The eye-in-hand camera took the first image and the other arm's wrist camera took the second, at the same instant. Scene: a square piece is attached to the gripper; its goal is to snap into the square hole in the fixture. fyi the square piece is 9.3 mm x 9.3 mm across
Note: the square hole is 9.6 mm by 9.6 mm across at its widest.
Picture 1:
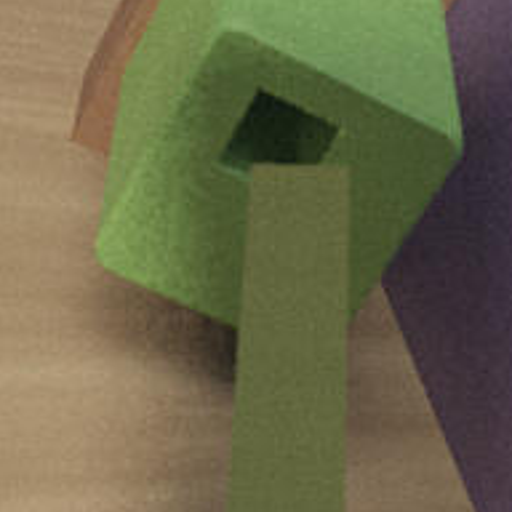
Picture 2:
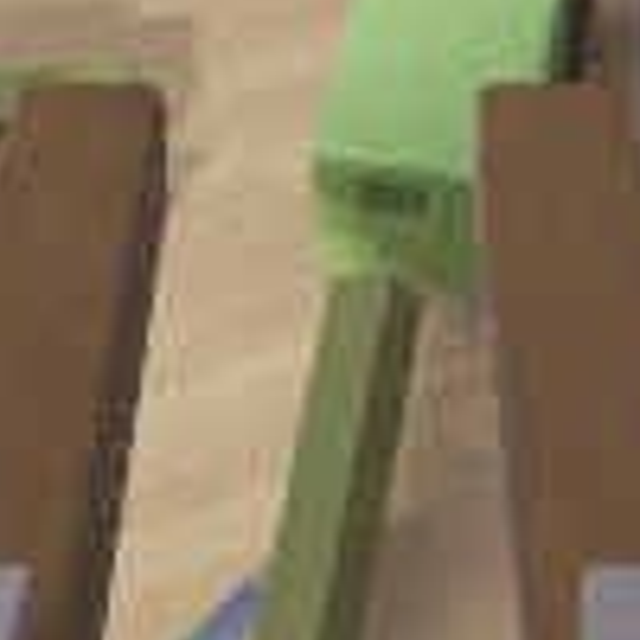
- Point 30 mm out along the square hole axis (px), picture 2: (343, 398)
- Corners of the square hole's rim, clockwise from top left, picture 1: (259, 89), (341, 130), (297, 202), (217, 164)
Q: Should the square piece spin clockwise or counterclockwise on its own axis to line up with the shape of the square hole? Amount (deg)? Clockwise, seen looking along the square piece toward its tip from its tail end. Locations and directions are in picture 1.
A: Clockwise, 28.3°
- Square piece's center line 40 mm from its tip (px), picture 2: (318, 586)
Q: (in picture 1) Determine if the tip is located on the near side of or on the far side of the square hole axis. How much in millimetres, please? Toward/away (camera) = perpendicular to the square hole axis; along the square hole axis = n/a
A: Near side, 1.7 mm
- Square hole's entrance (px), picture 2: (394, 202)
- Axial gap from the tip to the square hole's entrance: 14.7 mm
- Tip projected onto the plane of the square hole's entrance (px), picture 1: (300, 132)
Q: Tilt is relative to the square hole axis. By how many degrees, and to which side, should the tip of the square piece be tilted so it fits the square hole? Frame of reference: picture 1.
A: 1.5° to the left
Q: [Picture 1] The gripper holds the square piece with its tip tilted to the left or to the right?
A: The tip is tilted to the right.
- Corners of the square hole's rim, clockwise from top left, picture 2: (360, 177), (428, 191), (428, 226), (361, 213)
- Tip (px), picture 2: (378, 287)
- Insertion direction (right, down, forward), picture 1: [0.00, -0.64, 0.77]
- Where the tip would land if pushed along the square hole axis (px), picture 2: (402, 194)
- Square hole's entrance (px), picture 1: (278, 147)
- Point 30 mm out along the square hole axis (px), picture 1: (276, 304)
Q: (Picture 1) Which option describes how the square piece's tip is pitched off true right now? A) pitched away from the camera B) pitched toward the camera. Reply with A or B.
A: B
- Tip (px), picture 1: (300, 203)
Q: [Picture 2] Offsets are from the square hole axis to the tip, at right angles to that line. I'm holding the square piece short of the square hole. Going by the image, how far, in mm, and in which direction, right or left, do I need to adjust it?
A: 0.8 mm, left
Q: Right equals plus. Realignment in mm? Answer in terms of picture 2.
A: -0.8 mm
